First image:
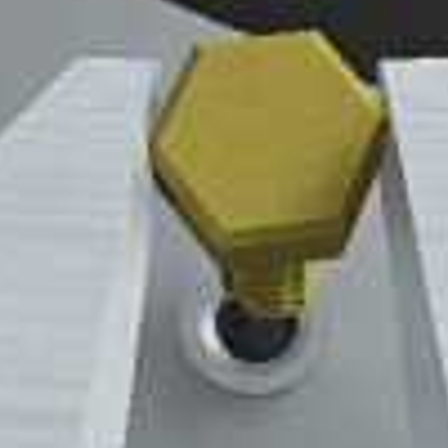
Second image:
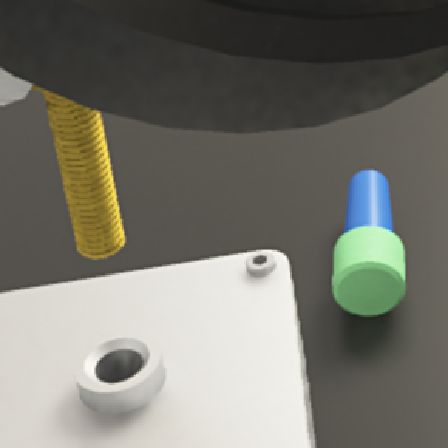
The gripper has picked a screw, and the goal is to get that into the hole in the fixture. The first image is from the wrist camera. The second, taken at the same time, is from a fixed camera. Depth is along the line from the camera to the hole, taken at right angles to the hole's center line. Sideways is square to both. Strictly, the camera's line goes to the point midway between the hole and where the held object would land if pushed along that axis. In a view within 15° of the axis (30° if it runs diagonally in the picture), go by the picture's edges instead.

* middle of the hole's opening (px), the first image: [255, 321]
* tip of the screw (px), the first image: [268, 277]
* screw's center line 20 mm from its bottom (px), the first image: [268, 224]
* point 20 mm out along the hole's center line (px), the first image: [244, 286]
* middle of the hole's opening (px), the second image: [117, 360]
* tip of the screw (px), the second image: [101, 245]
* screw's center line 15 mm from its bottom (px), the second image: [86, 173]
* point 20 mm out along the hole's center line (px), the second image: [94, 276]
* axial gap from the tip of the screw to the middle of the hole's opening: 25.9 mm
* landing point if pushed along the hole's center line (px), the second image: [130, 355]
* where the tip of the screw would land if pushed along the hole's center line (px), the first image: [279, 324]
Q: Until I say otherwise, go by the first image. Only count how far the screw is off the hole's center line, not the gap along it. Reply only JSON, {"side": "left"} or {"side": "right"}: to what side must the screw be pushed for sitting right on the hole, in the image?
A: {"side": "left"}
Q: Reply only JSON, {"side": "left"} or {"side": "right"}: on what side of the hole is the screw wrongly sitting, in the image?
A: {"side": "right"}
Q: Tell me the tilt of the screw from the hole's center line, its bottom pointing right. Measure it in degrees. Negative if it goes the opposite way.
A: -2.3
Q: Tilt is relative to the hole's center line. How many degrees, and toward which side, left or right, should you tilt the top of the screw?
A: 2.3 degrees, left
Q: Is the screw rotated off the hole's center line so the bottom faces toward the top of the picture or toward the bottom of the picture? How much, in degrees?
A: 0.3° down
